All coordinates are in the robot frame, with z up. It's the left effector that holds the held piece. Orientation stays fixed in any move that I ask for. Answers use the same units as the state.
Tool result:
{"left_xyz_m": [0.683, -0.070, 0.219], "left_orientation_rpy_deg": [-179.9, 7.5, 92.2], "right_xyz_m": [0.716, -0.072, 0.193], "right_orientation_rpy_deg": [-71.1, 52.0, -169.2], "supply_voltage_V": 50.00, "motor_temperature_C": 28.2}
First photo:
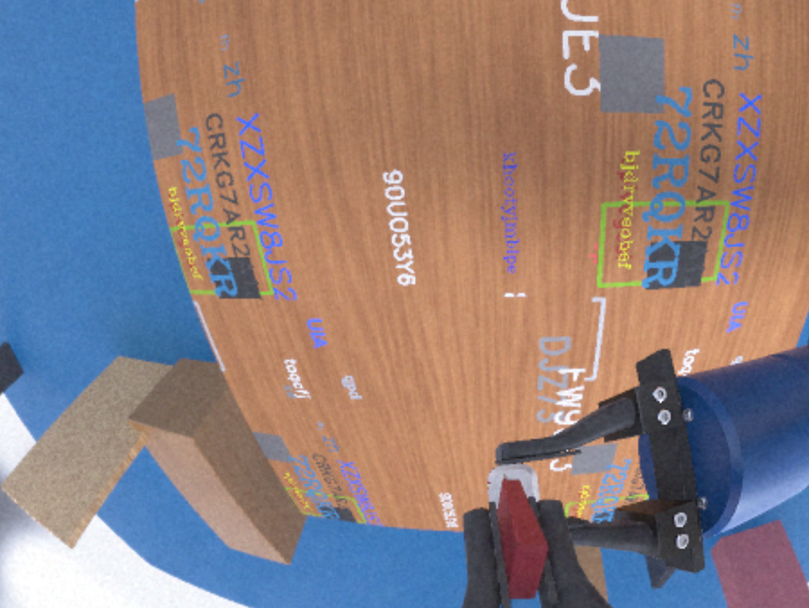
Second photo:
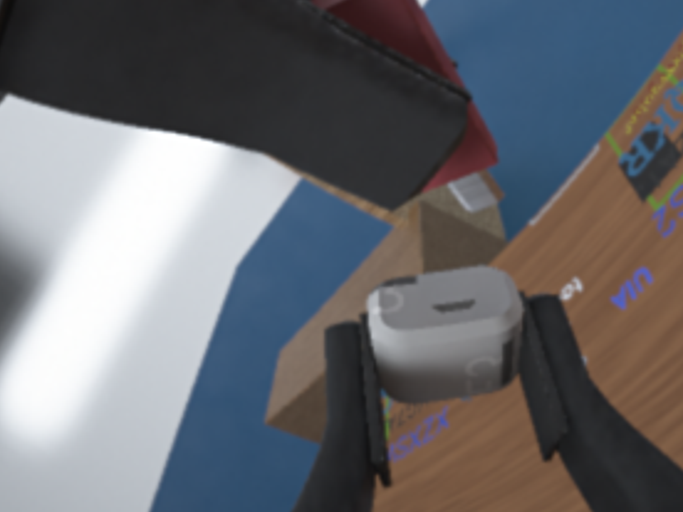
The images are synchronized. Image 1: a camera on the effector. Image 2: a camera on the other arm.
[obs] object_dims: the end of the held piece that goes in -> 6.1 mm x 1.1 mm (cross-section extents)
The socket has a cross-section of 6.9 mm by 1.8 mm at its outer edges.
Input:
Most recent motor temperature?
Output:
28.2 C
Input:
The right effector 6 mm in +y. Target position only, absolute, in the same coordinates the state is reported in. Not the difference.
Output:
[0.716, -0.066, 0.193]
